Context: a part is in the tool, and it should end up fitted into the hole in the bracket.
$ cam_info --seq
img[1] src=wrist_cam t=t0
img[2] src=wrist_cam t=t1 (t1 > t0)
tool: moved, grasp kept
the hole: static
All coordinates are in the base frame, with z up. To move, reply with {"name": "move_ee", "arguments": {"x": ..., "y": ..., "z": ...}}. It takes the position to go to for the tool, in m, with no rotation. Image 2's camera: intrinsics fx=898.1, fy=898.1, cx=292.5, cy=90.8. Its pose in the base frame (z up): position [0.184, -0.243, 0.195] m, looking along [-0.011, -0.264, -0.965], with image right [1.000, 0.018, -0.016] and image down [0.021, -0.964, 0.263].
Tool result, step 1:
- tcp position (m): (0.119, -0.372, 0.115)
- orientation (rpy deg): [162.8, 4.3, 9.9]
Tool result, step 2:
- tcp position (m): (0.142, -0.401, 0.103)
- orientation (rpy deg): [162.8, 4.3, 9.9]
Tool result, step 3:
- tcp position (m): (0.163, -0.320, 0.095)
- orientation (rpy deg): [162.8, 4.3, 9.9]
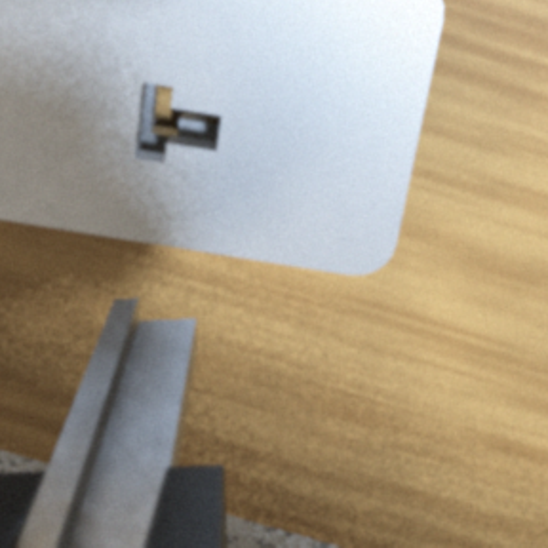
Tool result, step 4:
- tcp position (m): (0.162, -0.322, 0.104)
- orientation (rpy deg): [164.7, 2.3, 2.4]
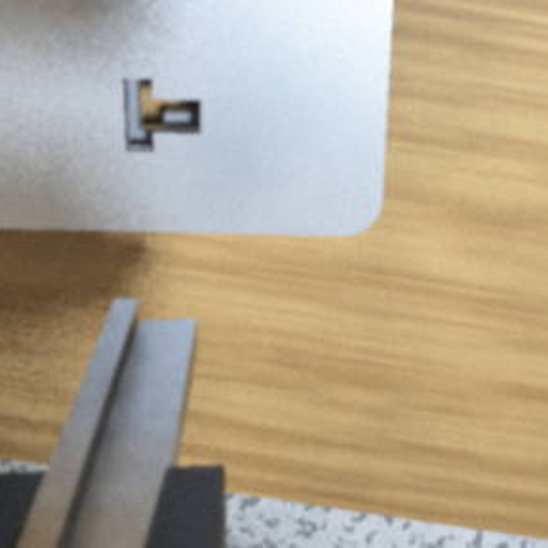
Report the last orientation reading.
[164.7, 2.3, 2.4]
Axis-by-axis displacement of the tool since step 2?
(0.020, 0.079, 0.001)
